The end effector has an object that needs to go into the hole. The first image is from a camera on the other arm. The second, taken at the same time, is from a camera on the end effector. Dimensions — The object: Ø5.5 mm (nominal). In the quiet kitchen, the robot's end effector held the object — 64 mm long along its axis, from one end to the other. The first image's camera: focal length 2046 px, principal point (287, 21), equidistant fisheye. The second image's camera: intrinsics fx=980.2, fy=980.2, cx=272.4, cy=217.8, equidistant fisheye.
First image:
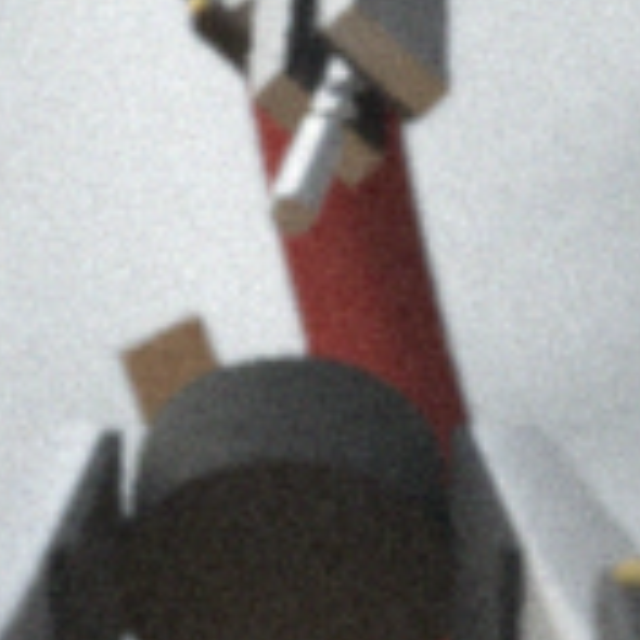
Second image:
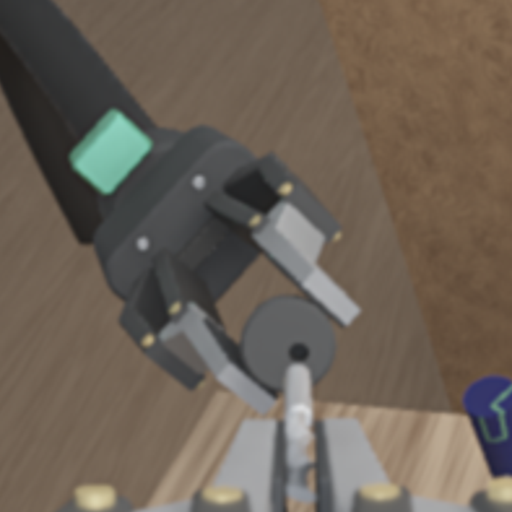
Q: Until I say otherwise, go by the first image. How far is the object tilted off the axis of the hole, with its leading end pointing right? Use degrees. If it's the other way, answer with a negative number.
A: -7
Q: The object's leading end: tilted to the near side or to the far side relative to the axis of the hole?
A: near side
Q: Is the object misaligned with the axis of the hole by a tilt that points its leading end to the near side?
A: yes
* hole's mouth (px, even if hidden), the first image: (281, 510)
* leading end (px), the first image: (289, 215)
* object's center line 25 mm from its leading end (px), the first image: (318, 147)
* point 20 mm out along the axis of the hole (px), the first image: (286, 393)
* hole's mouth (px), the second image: (299, 352)
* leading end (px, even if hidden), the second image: (297, 375)
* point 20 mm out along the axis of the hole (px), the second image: (299, 361)
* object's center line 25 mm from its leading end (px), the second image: (298, 413)
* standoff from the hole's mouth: 56 mm
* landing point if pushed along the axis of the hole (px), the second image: (297, 348)
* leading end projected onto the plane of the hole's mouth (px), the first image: (274, 499)
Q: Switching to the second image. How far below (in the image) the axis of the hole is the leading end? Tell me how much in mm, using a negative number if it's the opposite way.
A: -1
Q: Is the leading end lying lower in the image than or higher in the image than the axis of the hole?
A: higher
